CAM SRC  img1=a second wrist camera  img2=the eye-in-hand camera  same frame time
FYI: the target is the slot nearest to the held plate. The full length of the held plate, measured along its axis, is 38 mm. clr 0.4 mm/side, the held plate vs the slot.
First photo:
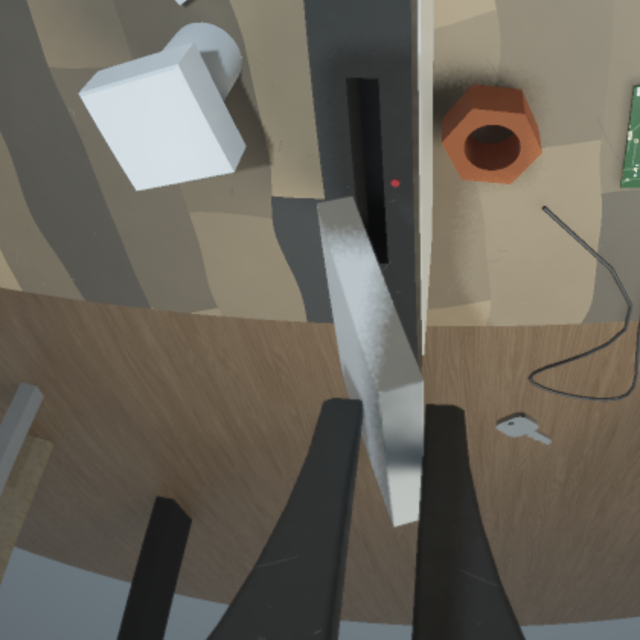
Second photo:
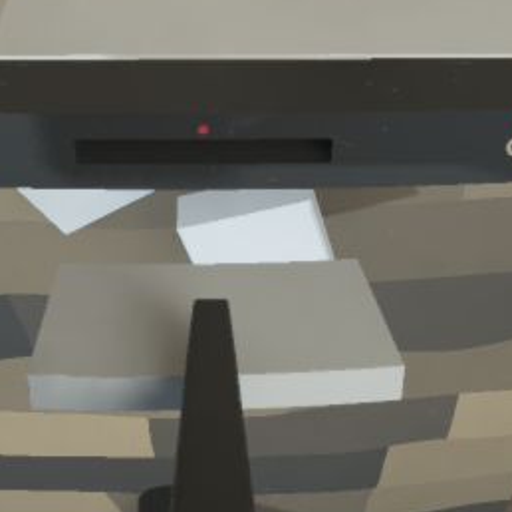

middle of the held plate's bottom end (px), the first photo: [346, 301]
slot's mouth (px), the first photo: [368, 181]
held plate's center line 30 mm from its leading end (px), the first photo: [390, 430]
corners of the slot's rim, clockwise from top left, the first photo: [345, 77], [378, 78], [388, 263], [361, 262]
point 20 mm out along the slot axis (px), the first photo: [357, 239]
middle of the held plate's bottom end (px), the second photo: [208, 278]
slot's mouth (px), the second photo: [203, 151]
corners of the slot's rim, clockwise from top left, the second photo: [73, 139], [333, 138], [330, 162], [76, 163]
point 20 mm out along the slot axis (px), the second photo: [202, 216]
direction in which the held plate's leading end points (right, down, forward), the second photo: [-0.07, -0.20, 0.98]
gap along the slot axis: 36.4 mm
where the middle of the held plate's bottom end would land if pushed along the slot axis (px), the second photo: [209, 152]
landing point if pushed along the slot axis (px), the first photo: [368, 185]
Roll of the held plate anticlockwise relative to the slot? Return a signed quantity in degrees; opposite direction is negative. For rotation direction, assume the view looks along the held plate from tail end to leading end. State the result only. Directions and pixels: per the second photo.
-1
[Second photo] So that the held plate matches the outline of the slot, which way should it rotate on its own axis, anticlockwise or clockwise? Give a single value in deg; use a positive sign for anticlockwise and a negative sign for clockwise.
1
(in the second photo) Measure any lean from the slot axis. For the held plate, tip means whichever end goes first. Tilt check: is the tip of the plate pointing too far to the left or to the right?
left
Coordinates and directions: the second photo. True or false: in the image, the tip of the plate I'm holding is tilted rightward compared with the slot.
False
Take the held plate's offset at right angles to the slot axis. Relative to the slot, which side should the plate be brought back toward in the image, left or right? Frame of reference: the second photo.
Left
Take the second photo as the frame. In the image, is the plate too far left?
No
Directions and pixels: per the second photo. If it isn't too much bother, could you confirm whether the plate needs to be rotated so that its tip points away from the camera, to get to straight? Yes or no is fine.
No
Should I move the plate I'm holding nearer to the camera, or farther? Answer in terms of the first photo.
I should move it nearer.
